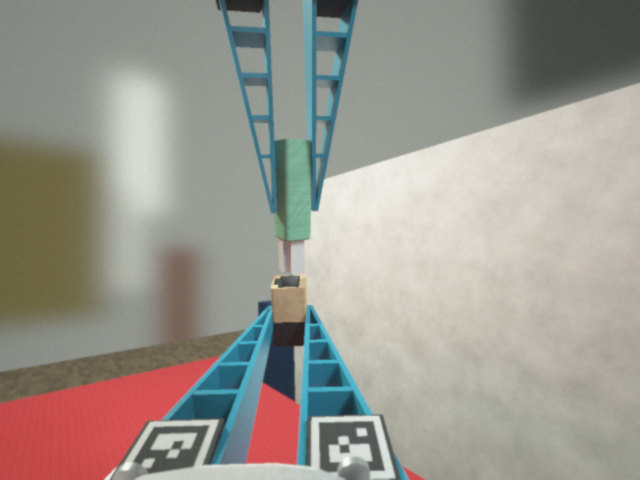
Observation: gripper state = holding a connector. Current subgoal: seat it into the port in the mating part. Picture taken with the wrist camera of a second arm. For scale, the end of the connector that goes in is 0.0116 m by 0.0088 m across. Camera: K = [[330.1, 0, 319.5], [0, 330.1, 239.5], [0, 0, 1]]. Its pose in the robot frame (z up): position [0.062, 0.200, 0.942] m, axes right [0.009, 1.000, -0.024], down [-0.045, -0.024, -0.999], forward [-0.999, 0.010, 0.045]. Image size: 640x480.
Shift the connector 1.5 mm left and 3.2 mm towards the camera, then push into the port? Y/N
No. Roll the connector 29° clockwise, as seen from its back end. Then make that move, and slide it straight in.
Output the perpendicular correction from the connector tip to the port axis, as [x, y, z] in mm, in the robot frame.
[3.2, -1.3, -1.0]
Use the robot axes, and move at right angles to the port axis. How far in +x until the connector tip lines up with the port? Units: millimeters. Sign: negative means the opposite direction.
3.2
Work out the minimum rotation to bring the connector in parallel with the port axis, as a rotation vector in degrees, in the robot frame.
[1, 2, 0]
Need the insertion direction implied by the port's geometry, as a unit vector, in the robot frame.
[-0.29, -0.01, -0.96]
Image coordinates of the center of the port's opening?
(289,281)
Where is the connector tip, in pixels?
(292,269)
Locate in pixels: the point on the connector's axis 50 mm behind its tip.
(291,156)
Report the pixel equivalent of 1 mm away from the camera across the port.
0.8
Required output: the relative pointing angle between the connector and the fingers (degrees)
2°
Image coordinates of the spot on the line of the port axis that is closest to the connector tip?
(289,272)
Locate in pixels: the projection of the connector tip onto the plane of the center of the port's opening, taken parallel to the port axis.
(292,278)
